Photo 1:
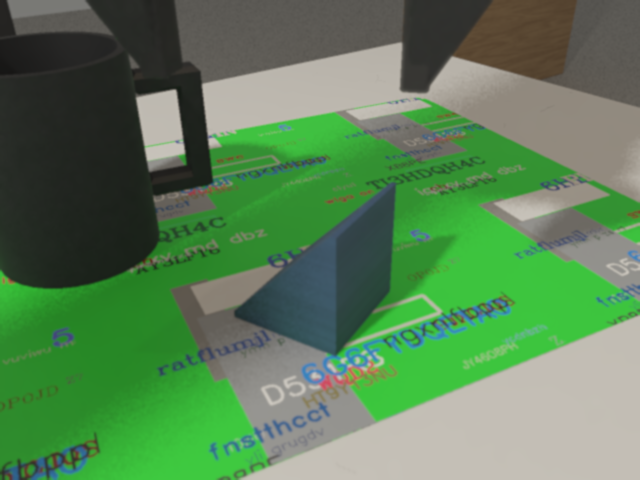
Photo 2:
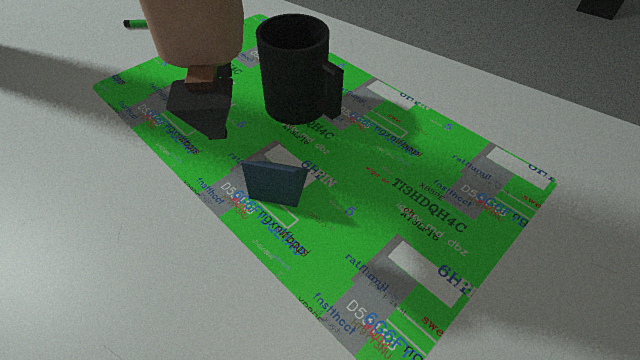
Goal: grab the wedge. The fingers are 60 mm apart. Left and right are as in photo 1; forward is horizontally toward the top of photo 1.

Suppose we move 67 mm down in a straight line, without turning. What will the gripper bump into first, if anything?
Nothing
